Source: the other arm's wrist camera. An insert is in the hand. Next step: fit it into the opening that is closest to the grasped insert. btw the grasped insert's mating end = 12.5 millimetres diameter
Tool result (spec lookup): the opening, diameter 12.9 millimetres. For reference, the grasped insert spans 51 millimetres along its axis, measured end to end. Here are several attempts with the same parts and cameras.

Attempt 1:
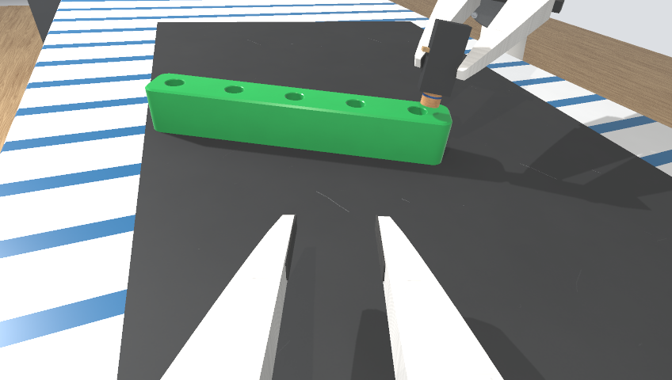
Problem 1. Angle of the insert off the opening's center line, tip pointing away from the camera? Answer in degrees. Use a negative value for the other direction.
-8
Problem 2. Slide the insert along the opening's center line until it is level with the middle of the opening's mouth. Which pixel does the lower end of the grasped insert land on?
(427, 113)
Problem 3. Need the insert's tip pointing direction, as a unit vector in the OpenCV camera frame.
[-0.17, 0.86, 0.48]

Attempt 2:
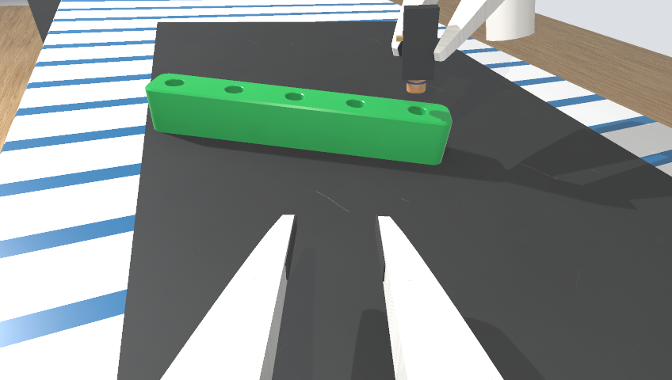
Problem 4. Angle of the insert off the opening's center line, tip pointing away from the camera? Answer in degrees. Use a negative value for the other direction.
-2
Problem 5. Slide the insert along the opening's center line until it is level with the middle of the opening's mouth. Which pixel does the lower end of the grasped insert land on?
(412, 108)
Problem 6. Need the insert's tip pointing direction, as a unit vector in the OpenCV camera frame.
[0.05, 0.84, 0.54]

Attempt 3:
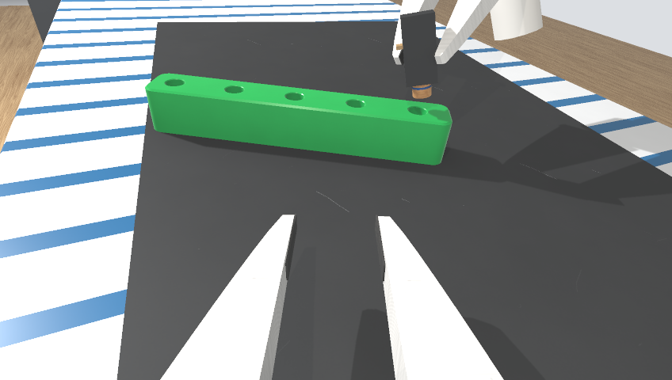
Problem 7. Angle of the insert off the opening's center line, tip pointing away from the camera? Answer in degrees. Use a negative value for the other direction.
-3
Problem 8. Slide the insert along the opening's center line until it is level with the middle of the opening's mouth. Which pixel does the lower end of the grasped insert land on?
(419, 109)
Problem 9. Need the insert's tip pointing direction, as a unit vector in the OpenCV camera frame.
[0.17, 0.85, 0.49]

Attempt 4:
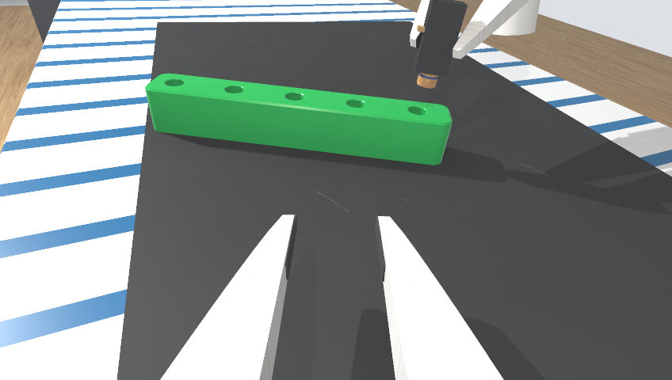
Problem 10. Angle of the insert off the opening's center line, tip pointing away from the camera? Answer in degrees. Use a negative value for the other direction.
-3
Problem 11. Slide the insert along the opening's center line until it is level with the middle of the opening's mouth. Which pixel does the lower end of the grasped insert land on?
(420, 108)
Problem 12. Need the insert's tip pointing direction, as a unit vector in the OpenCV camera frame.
[-0.14, 0.82, 0.56]

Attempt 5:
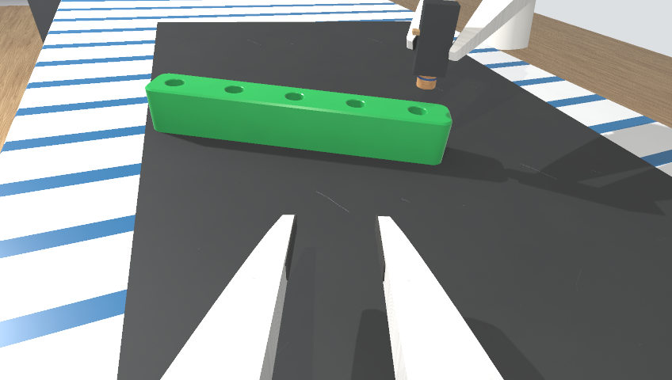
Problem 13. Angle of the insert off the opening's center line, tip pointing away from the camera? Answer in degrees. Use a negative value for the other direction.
0
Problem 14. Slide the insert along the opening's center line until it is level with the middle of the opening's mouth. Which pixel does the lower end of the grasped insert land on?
(420, 108)
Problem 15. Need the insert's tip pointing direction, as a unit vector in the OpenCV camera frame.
[-0.05, 0.81, 0.59]

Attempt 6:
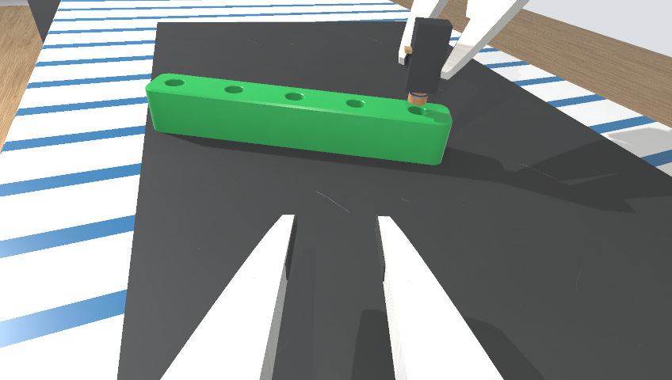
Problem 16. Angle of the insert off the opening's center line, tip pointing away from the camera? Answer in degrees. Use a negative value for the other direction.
2
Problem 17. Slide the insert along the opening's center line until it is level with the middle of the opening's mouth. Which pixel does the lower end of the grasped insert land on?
(415, 110)
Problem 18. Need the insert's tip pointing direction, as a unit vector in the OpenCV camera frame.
[-0.07, 0.78, 0.62]

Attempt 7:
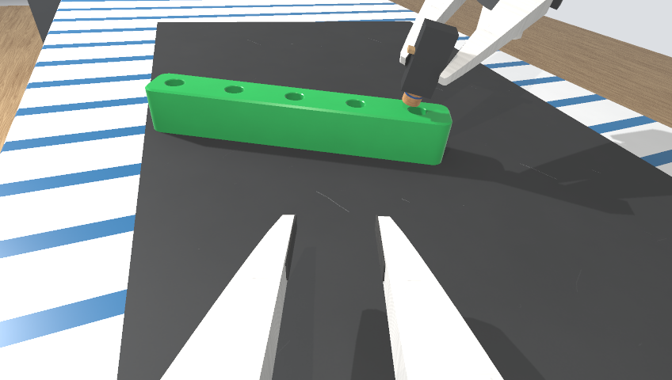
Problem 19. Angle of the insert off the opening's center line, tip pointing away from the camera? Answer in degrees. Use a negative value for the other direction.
4
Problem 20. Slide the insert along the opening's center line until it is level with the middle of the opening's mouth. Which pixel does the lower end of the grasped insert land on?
(409, 109)
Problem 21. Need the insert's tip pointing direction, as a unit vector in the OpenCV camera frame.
[-0.23, 0.71, 0.66]

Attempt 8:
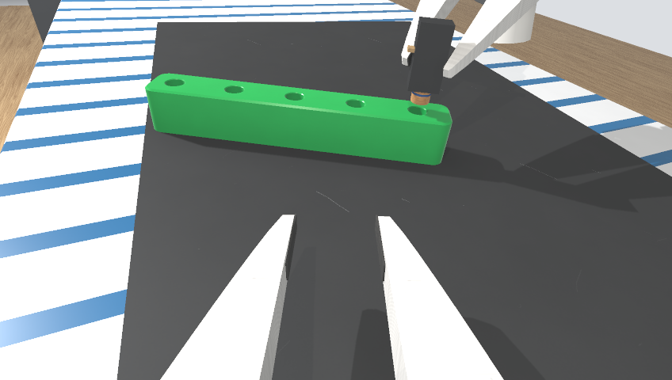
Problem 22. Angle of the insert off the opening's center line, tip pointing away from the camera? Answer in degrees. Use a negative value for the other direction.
0
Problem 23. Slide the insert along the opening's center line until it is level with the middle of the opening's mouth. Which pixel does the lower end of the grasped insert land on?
(417, 110)
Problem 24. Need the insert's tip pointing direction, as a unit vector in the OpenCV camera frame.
[-0.07, 0.80, 0.60]
